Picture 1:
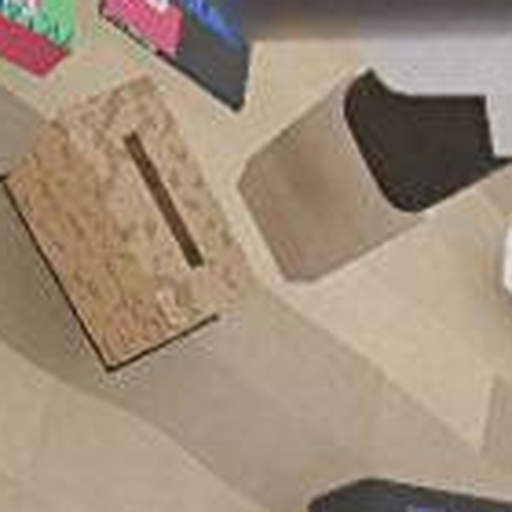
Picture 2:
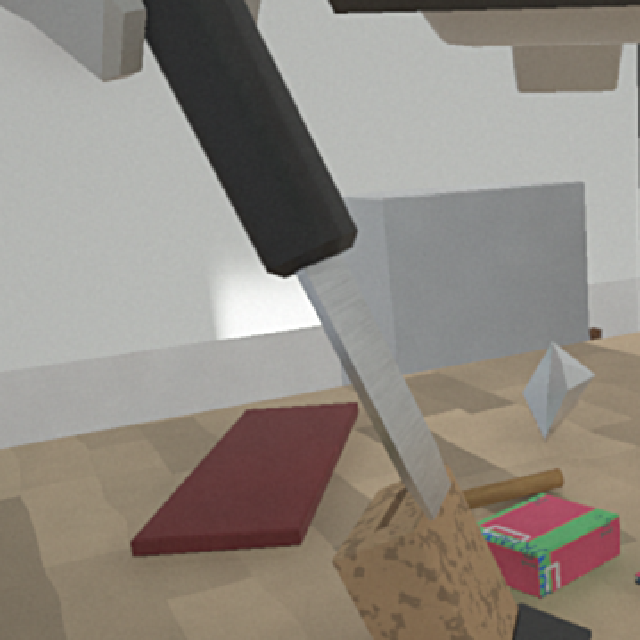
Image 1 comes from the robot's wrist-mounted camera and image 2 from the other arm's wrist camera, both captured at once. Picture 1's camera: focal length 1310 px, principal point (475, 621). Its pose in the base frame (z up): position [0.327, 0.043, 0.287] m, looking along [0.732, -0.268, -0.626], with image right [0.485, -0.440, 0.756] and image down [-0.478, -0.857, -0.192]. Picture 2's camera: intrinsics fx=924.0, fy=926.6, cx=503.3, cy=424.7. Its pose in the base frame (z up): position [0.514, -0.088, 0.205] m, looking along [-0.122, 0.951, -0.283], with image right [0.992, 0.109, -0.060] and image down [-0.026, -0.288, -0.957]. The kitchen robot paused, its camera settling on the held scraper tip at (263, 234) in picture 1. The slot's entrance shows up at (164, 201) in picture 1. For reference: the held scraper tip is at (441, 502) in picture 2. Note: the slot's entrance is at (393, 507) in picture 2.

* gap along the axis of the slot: 0.0005 m
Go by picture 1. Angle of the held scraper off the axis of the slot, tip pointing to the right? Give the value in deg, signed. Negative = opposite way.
1
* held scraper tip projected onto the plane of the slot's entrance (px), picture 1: (262, 235)
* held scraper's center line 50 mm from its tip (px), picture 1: (423, 126)
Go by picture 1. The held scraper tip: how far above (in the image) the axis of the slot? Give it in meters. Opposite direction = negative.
-0.0025
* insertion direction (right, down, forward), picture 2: [0.41, 0.88, 0.22]
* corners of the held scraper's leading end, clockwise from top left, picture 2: (447, 486), (451, 484), (434, 519), (429, 521)
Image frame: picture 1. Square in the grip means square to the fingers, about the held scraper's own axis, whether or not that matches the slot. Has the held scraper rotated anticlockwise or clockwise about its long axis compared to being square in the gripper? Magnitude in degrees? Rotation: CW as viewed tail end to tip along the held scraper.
anticlockwise, 31°
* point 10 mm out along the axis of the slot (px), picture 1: (187, 181)
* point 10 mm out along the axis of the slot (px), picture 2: (369, 458)
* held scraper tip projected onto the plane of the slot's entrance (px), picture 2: (442, 504)
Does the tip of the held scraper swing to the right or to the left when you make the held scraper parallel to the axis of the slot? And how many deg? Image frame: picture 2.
left, 1°
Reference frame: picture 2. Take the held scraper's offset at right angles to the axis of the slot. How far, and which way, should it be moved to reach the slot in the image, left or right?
7.6 mm left
